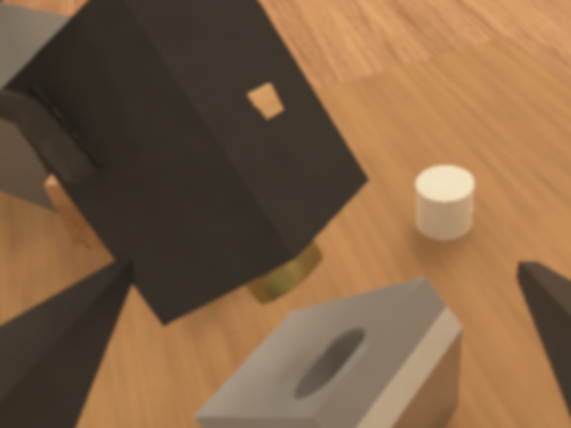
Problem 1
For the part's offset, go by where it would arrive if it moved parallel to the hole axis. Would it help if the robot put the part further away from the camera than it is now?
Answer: No

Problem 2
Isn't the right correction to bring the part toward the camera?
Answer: Yes

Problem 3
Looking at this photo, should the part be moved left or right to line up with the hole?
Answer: It should be moved left.

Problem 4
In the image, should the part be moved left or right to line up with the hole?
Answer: Left

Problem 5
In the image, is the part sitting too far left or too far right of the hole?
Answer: Right

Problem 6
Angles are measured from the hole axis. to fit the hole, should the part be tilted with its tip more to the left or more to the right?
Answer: right

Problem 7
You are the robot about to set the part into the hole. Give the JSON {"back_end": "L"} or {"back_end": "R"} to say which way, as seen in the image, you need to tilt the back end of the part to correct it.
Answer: {"back_end": "L"}
